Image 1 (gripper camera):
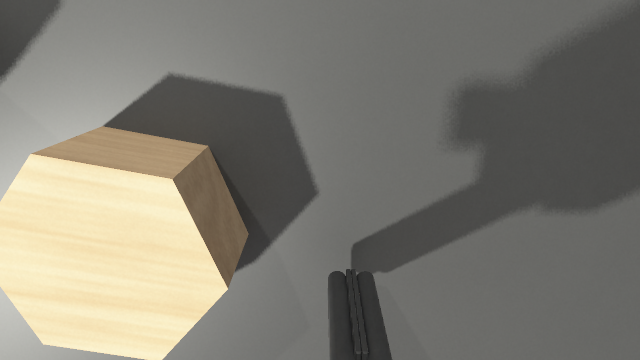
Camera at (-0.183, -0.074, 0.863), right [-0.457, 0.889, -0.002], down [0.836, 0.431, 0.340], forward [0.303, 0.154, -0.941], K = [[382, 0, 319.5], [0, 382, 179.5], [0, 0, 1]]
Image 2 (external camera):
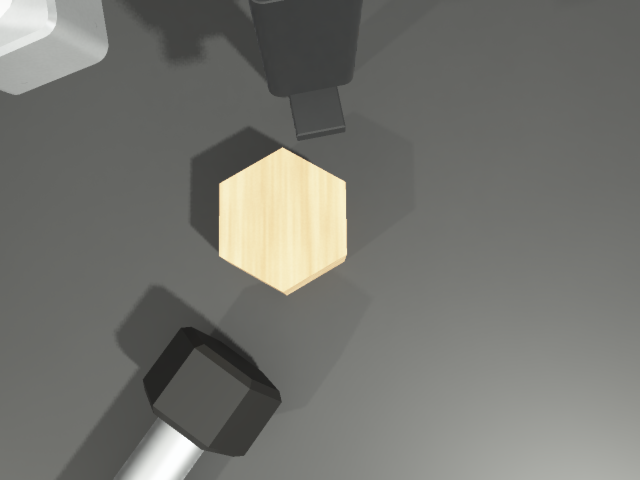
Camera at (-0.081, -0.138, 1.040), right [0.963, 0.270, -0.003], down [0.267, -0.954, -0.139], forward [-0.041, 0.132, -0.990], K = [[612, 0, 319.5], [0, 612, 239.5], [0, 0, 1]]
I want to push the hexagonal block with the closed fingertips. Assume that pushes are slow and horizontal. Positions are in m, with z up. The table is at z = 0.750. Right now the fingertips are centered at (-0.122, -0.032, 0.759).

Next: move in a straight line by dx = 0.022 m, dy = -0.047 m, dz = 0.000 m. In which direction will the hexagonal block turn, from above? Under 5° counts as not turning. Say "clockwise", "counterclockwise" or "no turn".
clockwise

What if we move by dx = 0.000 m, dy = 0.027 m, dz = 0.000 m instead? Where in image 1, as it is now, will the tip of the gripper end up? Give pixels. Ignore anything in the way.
(422, 316)

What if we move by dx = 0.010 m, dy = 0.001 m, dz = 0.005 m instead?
(339, 319)

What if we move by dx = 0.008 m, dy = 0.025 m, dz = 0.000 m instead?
(402, 329)

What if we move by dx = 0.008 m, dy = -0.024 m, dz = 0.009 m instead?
(268, 293)

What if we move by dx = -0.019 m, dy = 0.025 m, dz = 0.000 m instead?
(449, 269)

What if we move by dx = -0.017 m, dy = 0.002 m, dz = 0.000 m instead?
(381, 246)
